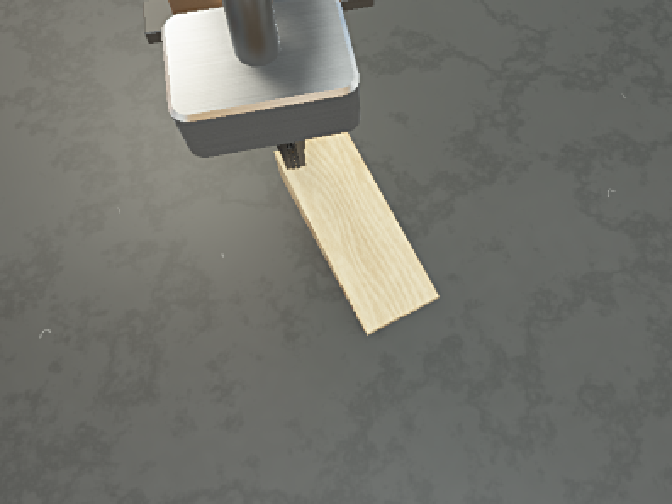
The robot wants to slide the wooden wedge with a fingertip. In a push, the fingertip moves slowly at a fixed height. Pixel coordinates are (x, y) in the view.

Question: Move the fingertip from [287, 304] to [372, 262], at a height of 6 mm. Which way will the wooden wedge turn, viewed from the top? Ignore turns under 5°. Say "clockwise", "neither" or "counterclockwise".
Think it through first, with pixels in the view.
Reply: In the view, it goes mostly right.
The center of mass is at [342, 206].
The push's line passes below the center of mass.
Pushing right, below the center of mass, turns it counterclockwise.
Answer: counterclockwise
